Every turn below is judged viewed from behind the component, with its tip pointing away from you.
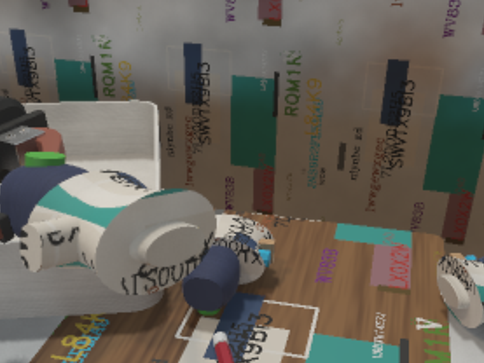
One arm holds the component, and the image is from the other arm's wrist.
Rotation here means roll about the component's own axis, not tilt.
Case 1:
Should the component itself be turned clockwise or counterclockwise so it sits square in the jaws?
Clockwise
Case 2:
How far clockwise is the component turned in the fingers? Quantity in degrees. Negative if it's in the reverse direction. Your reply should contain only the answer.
-17
